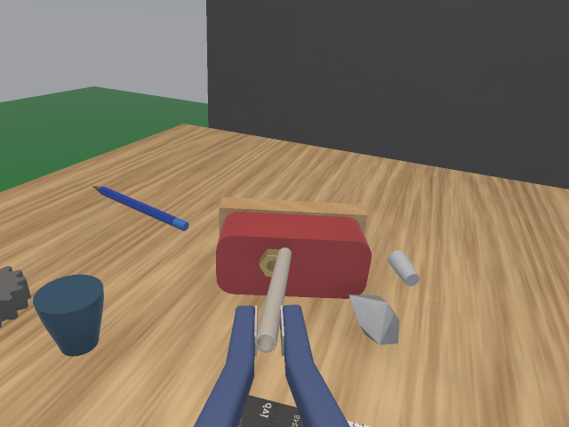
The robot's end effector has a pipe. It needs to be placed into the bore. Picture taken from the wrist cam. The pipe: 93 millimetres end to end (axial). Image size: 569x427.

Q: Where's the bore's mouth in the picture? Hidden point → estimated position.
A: [274, 266]
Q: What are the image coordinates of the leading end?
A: [284, 254]
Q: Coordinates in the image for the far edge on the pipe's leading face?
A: [284, 260]
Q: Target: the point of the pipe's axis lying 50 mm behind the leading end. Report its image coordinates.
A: [276, 291]
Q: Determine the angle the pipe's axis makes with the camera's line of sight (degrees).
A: 21°
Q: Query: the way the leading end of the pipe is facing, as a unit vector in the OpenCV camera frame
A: [0.08, -0.26, 0.96]
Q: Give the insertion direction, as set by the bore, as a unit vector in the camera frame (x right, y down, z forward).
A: [-0.02, -0.45, 0.89]
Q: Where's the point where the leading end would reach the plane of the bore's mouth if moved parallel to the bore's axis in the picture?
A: [284, 252]
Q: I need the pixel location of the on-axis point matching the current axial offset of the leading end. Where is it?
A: [274, 268]
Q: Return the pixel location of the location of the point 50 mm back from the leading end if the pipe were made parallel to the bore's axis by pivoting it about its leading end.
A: [287, 309]
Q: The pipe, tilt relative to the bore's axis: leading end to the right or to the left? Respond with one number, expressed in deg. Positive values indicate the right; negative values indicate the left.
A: 6
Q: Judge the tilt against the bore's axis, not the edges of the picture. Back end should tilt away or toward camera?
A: away
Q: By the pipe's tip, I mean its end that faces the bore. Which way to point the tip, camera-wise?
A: Toward the camera.
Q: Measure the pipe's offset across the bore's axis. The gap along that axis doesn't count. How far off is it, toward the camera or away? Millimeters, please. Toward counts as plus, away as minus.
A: +10.4 mm
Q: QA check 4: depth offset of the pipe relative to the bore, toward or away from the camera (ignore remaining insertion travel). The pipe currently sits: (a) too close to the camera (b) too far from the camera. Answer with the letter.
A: a
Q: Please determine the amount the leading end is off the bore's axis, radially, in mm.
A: 12.3 mm
